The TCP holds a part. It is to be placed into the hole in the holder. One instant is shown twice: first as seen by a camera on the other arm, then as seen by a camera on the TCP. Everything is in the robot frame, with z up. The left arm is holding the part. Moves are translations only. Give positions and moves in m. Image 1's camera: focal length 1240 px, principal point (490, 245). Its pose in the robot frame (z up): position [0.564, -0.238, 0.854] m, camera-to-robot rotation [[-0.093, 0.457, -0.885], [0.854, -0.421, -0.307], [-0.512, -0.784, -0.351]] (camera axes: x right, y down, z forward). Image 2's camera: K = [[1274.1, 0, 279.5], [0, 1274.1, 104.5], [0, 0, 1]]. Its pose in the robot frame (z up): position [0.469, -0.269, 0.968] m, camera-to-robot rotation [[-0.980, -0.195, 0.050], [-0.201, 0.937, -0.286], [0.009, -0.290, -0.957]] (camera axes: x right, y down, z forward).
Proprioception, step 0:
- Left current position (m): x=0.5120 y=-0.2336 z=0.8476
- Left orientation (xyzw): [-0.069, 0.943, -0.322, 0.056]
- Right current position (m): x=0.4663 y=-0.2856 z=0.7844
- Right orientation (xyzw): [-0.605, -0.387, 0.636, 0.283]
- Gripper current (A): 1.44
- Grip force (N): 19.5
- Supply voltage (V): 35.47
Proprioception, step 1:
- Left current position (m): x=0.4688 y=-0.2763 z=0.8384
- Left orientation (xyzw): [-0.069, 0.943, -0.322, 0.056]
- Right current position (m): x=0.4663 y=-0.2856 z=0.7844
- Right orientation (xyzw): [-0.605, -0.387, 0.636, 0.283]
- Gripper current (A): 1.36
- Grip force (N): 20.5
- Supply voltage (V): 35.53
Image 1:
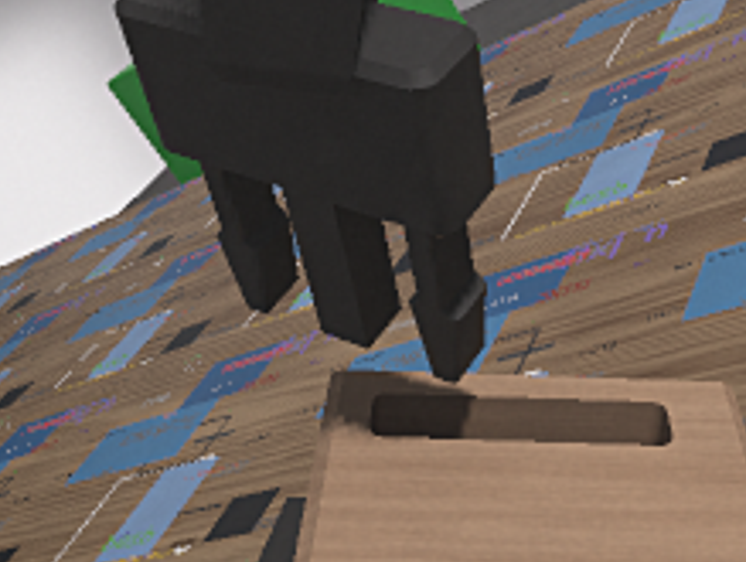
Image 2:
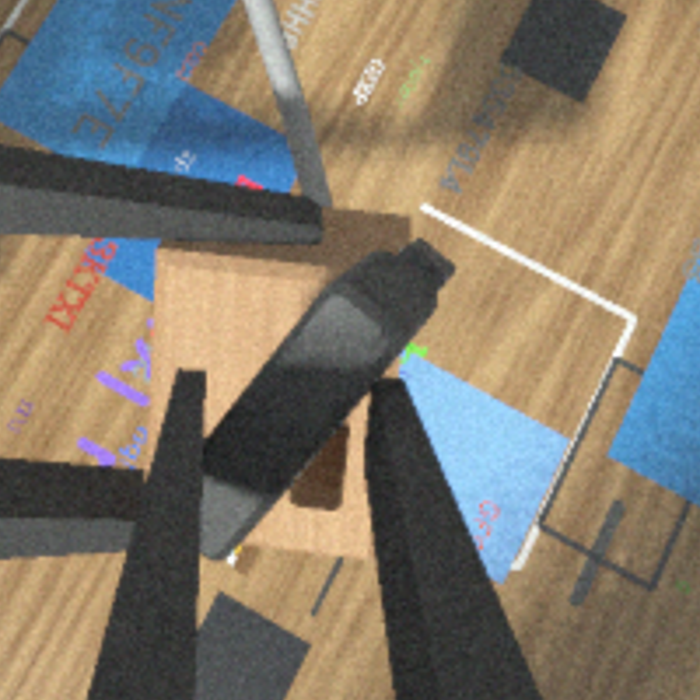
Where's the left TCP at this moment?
x=0.4688 y=-0.2763 z=0.8384

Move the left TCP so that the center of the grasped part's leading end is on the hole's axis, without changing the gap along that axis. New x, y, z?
x=0.4729 y=-0.2625 z=0.8293
